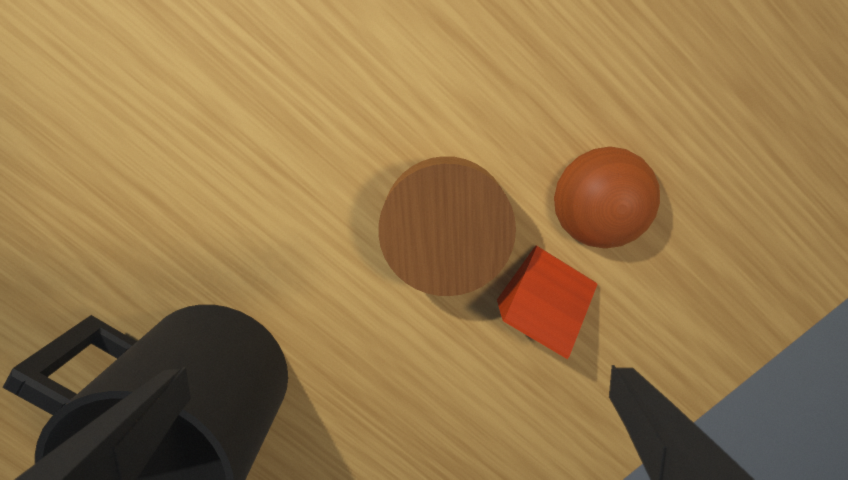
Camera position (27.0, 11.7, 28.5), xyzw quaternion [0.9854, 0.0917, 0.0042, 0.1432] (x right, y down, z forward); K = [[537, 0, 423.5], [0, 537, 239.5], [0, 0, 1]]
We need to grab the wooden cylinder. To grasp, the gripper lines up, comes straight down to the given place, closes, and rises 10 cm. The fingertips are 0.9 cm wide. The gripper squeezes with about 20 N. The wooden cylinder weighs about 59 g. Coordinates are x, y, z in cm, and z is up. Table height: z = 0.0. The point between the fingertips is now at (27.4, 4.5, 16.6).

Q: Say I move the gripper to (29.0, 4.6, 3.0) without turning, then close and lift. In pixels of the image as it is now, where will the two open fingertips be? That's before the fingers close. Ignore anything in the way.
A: (339, 239) and (554, 236)

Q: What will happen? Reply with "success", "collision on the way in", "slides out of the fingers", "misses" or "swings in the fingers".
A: misses
